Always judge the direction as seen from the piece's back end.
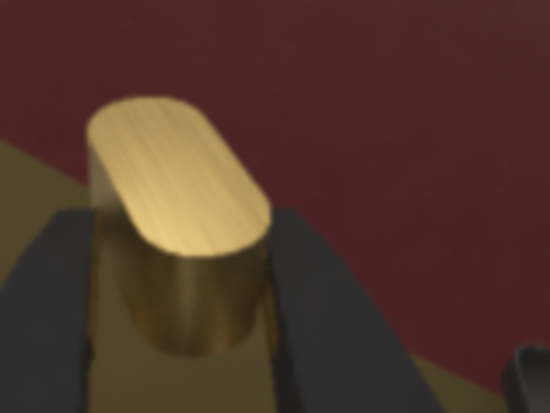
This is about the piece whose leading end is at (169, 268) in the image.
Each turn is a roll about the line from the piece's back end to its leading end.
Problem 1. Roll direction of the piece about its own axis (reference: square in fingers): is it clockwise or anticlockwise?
anticlockwise
